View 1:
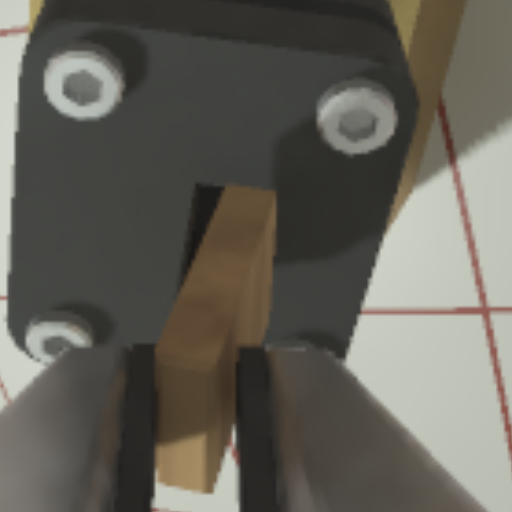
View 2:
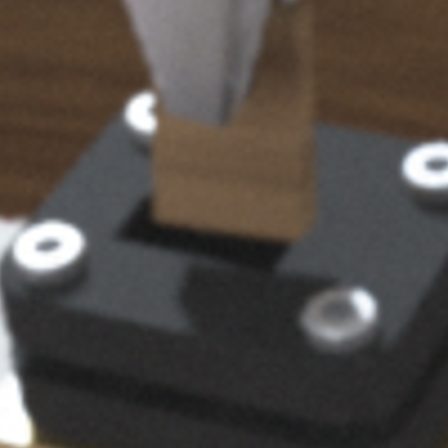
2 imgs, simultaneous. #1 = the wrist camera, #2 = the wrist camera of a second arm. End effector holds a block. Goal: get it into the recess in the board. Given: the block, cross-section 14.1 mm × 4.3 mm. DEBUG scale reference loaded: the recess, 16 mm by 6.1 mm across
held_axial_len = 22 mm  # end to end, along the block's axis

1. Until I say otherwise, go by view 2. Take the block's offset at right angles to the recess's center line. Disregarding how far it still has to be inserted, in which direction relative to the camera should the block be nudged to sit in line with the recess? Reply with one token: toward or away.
away
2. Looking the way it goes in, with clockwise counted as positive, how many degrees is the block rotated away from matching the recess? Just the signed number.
-7.4
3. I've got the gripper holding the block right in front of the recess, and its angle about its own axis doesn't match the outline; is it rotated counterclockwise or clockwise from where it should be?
It's rotated 7.4° counterclockwise from where it should be.
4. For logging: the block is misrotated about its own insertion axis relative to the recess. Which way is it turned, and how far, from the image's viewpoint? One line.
counterclockwise 7.4 degrees
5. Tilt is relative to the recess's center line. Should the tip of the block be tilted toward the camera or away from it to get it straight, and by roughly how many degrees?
Away from the camera, 11.2°
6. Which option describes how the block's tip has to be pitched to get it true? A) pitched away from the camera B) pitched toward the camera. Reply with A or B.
A
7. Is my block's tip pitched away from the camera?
No.
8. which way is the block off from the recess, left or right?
right
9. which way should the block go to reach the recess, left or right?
left
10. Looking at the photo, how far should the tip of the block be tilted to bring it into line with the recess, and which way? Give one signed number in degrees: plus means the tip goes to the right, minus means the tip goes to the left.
6.4°
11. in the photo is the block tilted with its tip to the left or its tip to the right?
left
